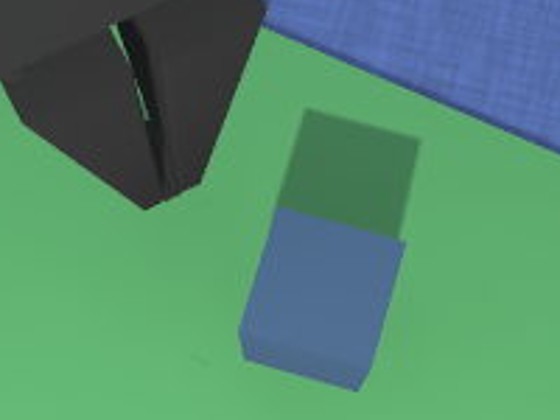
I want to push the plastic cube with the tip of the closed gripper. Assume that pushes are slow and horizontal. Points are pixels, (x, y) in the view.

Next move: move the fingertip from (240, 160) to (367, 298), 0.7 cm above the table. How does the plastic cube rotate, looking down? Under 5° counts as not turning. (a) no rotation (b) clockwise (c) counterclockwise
b
